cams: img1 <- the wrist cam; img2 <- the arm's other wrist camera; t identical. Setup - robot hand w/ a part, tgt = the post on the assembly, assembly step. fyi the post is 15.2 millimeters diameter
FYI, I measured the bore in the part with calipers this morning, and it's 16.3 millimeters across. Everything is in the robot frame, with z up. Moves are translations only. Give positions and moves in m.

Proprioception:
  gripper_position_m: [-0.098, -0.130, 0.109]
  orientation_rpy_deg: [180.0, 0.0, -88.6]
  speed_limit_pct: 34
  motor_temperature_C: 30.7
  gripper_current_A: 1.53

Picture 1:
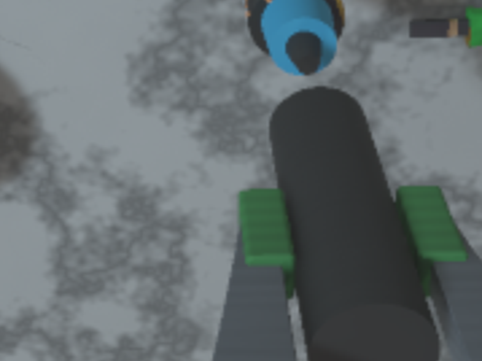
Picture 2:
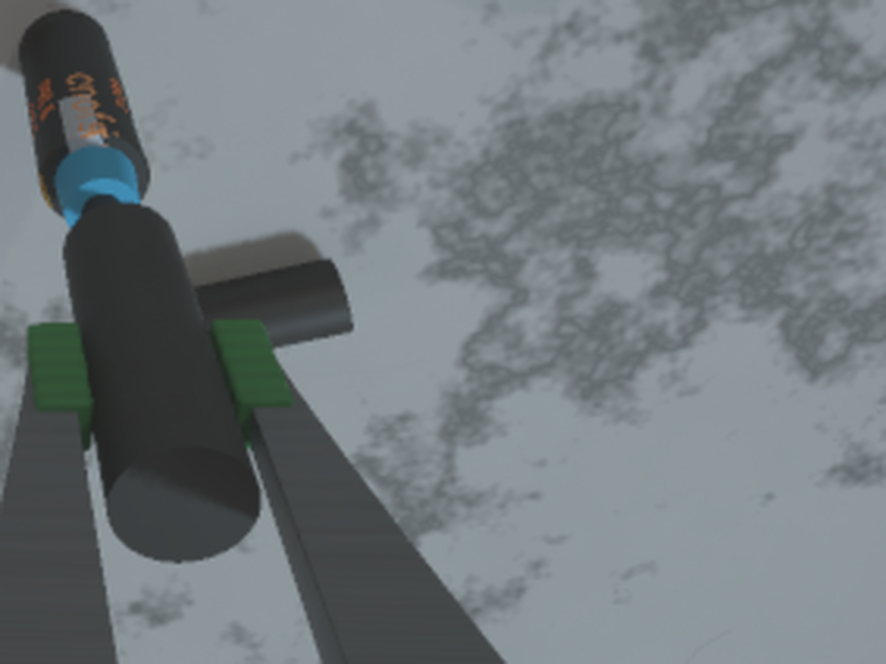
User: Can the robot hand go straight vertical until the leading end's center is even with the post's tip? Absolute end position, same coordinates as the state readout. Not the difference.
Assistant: [-0.098, -0.130, 0.097]

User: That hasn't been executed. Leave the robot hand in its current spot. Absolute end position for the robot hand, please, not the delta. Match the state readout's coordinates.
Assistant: [-0.098, -0.130, 0.109]

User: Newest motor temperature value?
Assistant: 30.7 C
